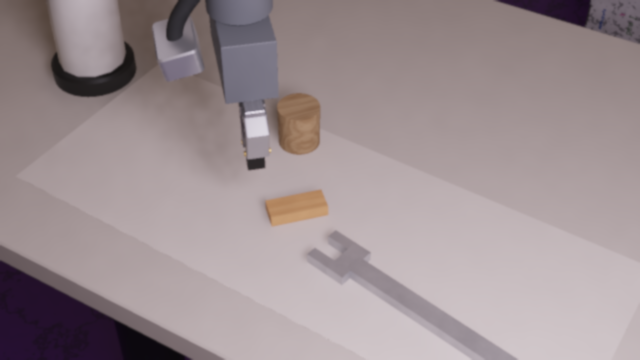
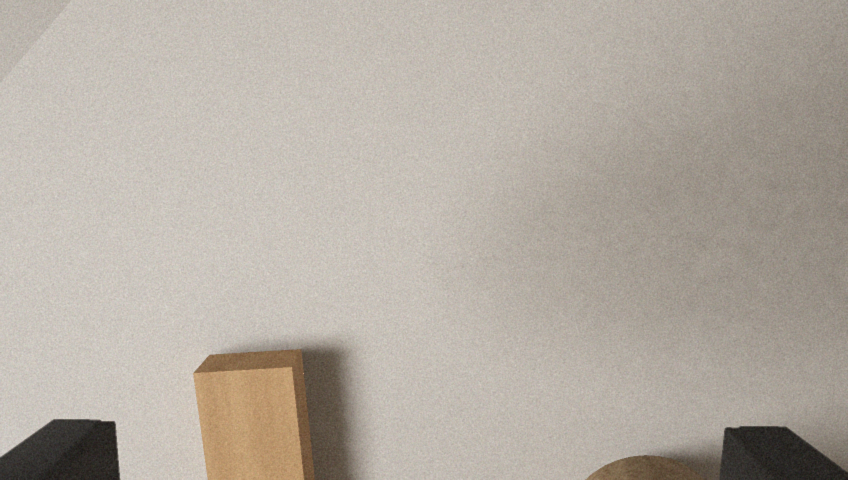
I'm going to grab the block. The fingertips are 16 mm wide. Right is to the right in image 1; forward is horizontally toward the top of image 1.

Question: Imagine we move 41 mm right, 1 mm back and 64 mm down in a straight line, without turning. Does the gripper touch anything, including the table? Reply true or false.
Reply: true
